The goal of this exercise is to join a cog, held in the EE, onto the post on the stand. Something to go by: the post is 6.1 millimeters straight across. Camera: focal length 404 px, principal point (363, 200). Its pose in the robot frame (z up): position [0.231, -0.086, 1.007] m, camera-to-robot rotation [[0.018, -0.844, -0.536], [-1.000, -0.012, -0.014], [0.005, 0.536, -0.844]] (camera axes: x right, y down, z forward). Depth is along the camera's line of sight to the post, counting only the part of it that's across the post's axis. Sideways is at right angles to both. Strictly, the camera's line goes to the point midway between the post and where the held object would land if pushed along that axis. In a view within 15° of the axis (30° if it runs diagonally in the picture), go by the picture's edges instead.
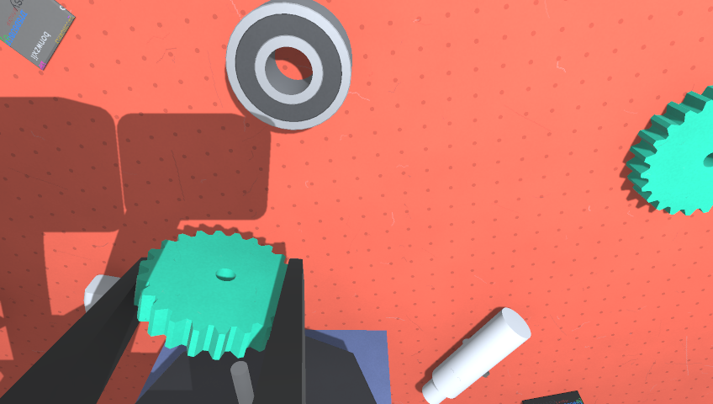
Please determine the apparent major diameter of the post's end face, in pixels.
18 px

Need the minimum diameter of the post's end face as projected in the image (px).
13 px

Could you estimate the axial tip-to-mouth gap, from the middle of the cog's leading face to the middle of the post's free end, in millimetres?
31.8 mm

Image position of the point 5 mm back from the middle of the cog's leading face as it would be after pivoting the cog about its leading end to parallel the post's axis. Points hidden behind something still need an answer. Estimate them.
(217, 287)

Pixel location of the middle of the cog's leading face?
(220, 297)

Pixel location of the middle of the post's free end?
(239, 368)

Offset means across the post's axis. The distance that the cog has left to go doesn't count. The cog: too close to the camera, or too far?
Too far

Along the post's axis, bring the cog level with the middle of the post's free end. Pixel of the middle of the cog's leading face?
(234, 358)

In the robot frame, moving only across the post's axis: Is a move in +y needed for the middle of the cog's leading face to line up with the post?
No

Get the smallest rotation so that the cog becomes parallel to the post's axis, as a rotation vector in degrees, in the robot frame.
[0, -7, 18]

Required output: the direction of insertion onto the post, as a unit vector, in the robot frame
[-1.00, 0.00, 0.00]

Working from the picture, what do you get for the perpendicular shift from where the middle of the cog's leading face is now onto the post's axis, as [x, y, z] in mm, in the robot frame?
[0.0, -2.8, 4.2]

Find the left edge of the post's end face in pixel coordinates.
(230, 371)

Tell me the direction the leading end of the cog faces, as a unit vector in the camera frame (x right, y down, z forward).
[-0.33, 0.85, 0.40]

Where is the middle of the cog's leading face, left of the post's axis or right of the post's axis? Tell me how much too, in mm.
Left, 0.7 mm

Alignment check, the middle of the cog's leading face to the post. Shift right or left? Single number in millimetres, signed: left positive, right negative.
-0.7

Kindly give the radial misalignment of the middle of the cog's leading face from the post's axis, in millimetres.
5.0 mm
